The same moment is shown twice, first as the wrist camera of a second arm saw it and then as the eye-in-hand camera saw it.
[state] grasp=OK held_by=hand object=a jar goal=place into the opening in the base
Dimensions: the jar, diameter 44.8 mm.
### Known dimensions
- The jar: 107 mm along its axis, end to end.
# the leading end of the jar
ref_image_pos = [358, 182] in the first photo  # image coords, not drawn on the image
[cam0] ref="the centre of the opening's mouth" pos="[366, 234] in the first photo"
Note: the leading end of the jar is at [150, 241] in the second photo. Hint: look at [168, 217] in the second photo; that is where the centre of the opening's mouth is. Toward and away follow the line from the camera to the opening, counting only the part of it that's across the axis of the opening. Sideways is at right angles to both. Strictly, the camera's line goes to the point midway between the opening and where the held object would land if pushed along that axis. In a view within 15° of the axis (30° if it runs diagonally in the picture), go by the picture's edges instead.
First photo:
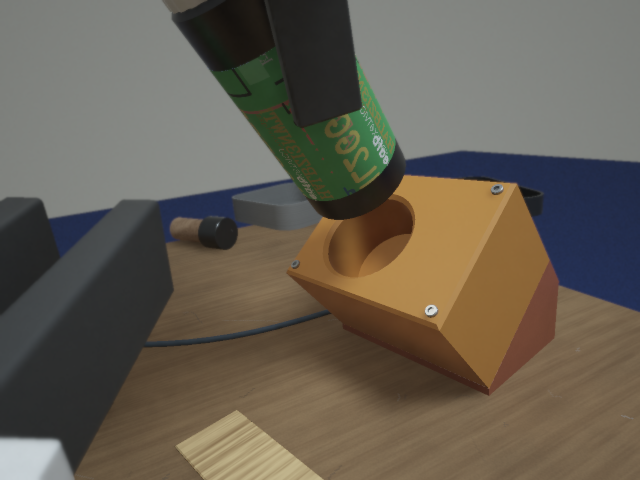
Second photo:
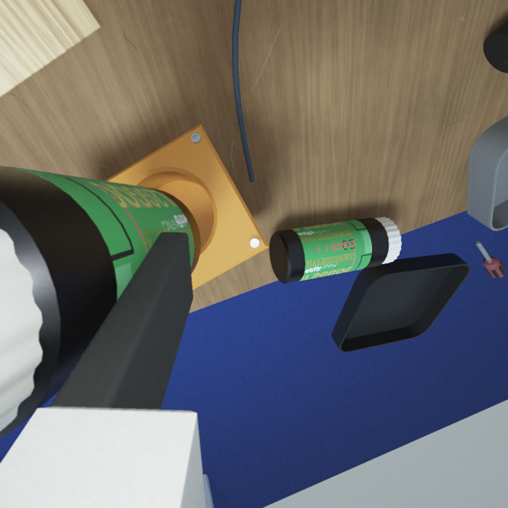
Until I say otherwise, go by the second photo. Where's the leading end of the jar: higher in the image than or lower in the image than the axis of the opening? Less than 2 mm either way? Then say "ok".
Lower

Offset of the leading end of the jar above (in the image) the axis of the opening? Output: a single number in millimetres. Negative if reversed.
-11.7

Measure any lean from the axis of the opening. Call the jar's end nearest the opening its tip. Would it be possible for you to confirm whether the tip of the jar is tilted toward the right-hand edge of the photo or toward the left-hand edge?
It is tilted toward the right-hand edge.

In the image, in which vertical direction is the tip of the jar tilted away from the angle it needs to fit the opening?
Up
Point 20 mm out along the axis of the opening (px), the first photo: [345, 208]
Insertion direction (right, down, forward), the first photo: [0.55, 0.57, 0.61]
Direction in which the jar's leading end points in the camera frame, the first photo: [0.47, 0.59, 0.66]
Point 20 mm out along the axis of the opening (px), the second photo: [156, 215]
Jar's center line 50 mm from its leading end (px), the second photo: [82, 261]
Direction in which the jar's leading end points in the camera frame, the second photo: [0.08, -0.17, 0.98]
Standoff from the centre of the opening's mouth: 27.2 mm
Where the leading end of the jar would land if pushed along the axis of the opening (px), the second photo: [166, 240]
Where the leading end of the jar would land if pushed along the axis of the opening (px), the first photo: [386, 219]
